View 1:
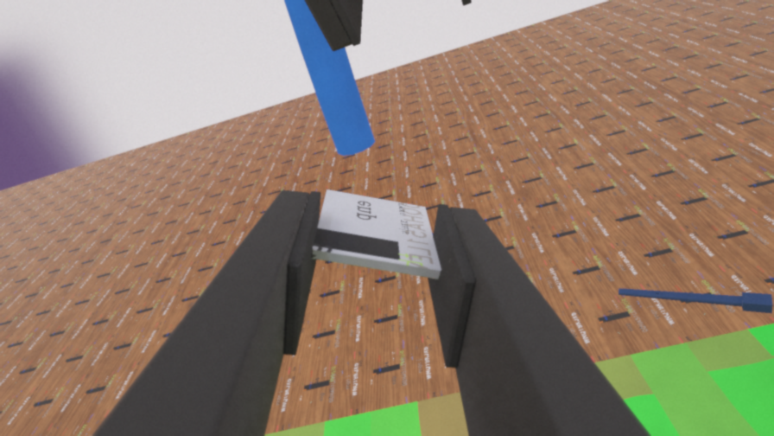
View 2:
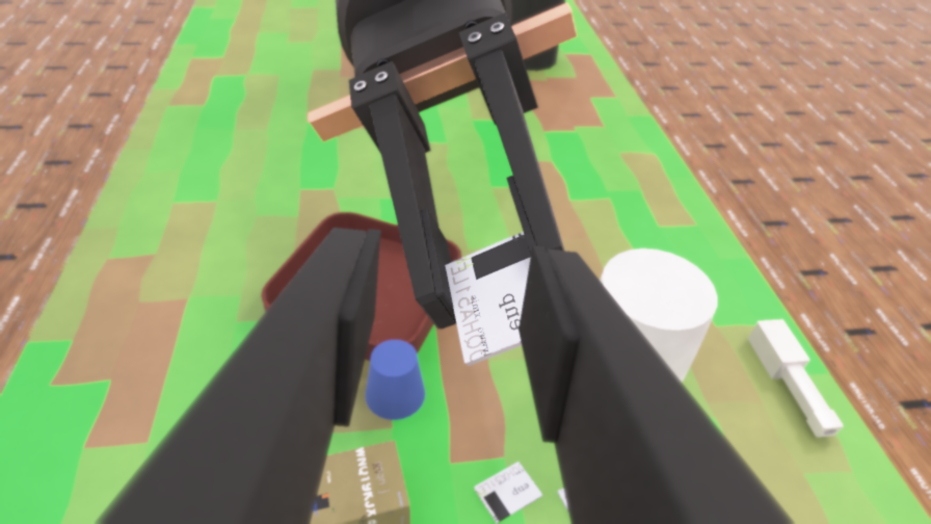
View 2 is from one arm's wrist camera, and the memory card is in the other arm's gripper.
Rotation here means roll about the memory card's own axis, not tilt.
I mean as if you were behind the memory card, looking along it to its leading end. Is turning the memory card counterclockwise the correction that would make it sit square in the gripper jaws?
yes
